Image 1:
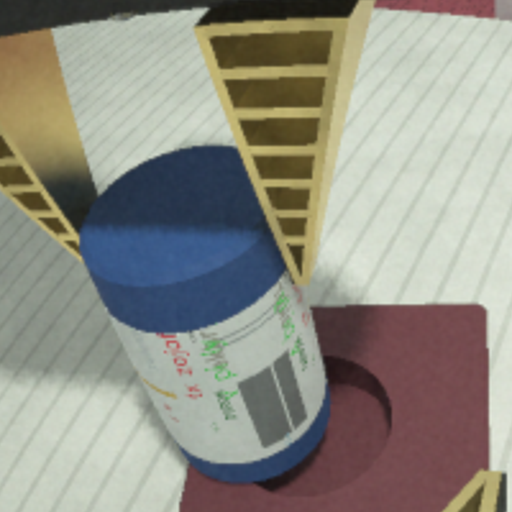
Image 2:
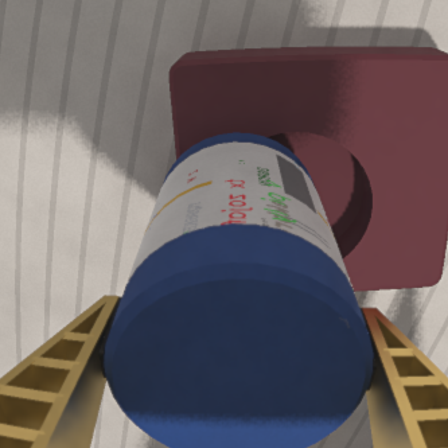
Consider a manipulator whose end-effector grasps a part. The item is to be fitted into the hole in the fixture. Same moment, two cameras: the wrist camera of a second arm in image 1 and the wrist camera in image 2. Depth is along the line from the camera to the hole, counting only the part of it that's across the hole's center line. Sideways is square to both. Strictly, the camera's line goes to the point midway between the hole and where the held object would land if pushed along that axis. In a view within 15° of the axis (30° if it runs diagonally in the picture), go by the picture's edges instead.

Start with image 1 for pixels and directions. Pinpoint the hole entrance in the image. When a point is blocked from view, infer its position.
[308, 421]

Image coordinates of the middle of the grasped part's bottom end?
[252, 414]

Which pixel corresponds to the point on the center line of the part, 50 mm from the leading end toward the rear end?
[212, 307]

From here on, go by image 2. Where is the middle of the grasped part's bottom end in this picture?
[238, 207]

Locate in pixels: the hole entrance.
[294, 208]

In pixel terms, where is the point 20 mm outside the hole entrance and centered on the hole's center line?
[299, 235]

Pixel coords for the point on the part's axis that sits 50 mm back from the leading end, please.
[238, 286]

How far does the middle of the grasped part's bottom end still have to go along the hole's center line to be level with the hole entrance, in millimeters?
1.1 mm

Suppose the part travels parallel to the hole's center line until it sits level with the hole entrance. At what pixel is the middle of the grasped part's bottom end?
[238, 205]

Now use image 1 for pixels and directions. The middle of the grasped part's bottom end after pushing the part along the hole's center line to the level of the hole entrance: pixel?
[253, 416]

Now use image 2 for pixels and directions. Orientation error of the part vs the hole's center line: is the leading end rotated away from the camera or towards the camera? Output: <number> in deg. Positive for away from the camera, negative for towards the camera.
1

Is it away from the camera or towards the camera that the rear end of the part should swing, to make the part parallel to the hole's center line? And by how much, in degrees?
away, 1 degree

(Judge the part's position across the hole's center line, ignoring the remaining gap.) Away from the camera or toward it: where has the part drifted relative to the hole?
Toward it
